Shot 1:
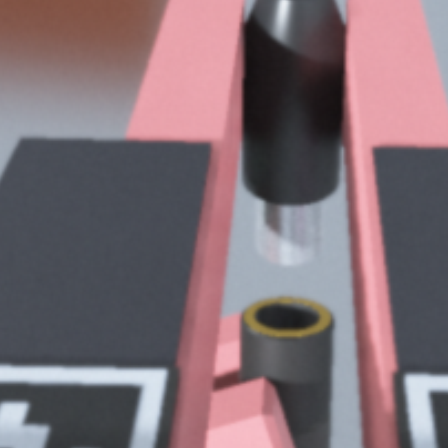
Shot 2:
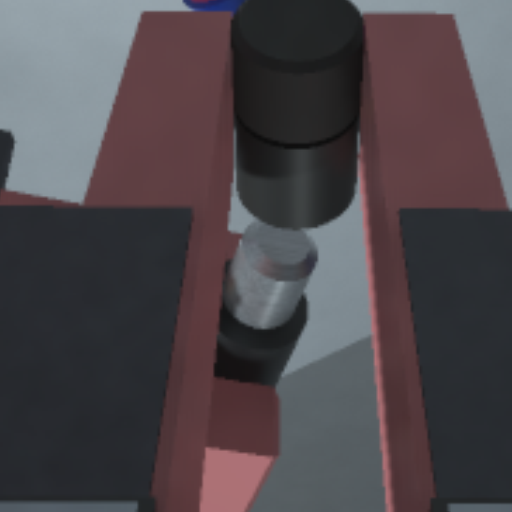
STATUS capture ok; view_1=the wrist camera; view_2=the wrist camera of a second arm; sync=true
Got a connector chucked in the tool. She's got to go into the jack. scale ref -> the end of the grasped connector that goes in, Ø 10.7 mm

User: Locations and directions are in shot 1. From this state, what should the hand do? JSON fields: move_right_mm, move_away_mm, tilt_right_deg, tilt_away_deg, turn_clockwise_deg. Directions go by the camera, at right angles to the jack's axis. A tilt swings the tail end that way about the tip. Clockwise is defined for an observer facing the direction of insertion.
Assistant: {"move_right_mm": 0.0, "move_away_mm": 1.7, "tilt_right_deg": 0, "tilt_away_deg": 16, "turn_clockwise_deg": 0}

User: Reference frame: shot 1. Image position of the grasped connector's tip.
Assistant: (289, 251)

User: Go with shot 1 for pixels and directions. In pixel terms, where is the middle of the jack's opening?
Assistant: (287, 316)

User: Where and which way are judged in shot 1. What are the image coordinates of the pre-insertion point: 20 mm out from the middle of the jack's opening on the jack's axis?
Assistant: (290, 196)

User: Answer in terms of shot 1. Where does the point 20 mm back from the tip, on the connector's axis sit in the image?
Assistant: (292, 143)

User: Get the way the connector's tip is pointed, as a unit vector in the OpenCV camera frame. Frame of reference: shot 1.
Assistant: [-0.03, 0.93, 0.37]

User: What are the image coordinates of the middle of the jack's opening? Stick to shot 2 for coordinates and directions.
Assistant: (296, 184)

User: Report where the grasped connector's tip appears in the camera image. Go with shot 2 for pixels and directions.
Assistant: (283, 241)

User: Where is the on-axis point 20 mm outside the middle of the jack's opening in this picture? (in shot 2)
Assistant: (295, 280)

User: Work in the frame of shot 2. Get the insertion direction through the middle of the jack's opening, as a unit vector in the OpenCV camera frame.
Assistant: [0.02, -0.78, -0.63]

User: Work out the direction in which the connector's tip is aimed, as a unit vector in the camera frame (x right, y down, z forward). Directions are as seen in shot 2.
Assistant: [0.29, -0.75, -0.60]

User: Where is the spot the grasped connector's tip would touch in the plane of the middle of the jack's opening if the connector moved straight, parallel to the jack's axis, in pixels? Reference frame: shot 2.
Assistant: (283, 183)

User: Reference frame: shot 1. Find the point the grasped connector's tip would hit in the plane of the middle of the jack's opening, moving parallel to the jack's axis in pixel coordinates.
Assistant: (287, 320)

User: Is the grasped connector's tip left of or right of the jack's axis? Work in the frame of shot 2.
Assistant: Left

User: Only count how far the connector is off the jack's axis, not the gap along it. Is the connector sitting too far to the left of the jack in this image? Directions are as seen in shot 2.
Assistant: Yes
